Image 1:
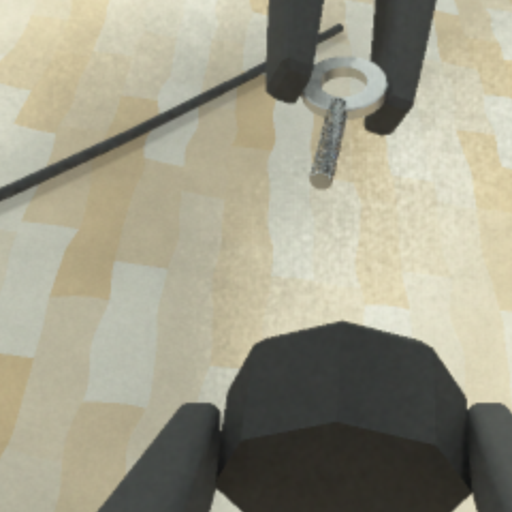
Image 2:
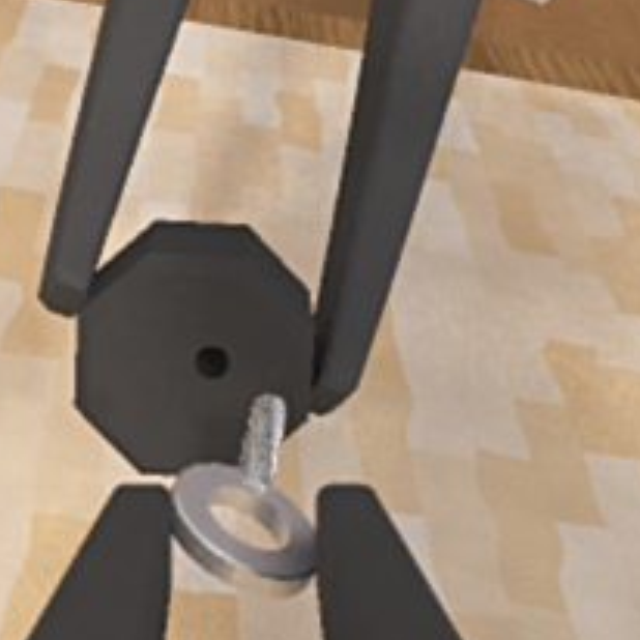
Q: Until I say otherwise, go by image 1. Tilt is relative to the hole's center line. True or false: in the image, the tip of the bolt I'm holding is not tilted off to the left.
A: False
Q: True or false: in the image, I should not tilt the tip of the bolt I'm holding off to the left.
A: True
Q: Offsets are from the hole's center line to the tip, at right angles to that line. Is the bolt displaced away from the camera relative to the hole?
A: No
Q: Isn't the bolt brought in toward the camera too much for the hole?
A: Yes
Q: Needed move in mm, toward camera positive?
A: -9.1 mm
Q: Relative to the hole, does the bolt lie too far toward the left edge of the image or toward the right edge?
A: It lies too far toward the left edge.
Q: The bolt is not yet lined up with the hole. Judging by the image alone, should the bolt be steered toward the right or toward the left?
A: Toward the right
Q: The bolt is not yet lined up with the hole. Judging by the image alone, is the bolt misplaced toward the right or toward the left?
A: Toward the left
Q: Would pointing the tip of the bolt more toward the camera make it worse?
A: Yes
